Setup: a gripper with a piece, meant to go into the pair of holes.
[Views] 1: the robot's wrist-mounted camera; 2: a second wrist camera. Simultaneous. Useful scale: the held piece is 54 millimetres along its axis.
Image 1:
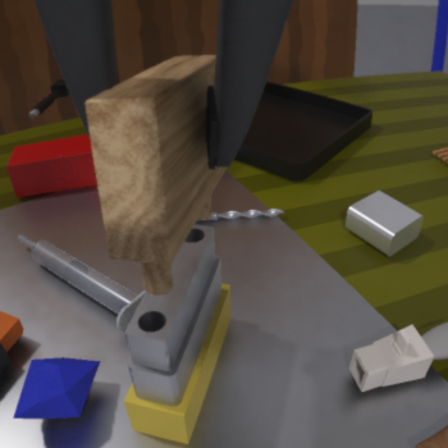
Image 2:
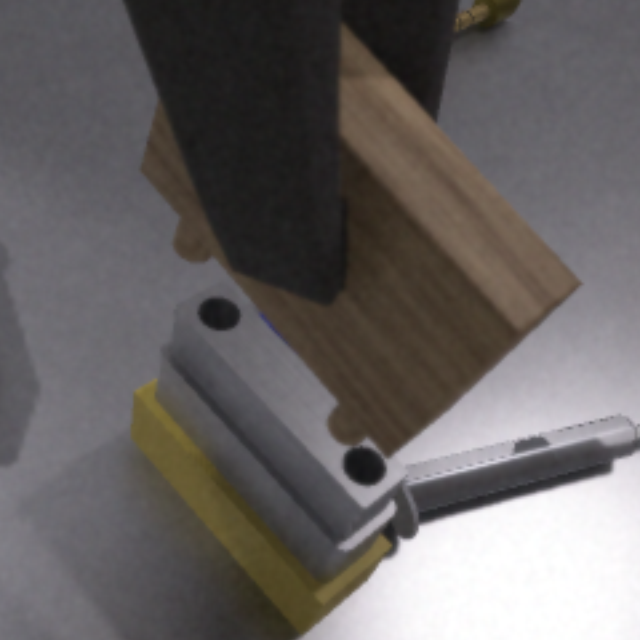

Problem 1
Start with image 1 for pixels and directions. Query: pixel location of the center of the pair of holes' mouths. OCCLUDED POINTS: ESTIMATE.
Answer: (174, 274)
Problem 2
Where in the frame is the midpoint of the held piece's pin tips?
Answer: (182, 247)
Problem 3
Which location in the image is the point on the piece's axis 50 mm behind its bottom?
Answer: (168, 85)
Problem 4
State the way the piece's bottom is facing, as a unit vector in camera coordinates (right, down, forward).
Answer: [0.08, 0.86, 0.50]
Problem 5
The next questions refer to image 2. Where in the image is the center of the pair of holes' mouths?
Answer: (289, 387)
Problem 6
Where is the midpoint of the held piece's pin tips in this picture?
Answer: (268, 336)
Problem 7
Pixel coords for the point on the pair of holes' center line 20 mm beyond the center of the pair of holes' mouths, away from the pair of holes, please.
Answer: (310, 326)
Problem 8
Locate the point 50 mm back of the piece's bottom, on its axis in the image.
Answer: (377, 147)
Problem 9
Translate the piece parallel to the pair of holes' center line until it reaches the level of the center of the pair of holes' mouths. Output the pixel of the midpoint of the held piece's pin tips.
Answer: (254, 385)
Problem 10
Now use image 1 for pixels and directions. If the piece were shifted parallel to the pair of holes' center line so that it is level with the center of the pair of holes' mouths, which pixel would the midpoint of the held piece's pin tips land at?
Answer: (186, 285)
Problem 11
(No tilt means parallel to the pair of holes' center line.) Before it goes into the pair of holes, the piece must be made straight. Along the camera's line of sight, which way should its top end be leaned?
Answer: Toward the camera
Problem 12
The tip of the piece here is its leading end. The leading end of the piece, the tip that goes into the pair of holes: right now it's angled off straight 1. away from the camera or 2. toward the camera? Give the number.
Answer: 2
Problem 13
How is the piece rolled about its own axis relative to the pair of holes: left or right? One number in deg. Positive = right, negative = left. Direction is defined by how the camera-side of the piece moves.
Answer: 2
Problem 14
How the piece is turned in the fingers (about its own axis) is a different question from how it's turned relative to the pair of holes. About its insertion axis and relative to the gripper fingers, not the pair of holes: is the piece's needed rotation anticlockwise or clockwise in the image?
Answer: anticlockwise
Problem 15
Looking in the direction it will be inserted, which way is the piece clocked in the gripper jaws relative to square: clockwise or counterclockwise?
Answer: Clockwise
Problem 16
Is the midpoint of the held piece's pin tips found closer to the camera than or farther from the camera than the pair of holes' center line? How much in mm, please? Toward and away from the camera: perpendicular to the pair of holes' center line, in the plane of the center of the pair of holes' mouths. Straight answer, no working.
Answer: Closer, 6.2 mm
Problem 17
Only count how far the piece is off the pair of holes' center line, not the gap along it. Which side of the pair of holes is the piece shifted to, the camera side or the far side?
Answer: The camera side, 6.2 mm.
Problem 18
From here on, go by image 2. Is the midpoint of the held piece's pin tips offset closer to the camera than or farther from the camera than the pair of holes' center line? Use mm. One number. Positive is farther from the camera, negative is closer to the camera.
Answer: -2.1
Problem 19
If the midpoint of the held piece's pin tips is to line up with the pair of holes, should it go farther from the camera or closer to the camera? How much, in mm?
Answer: Farther, 2.1 mm
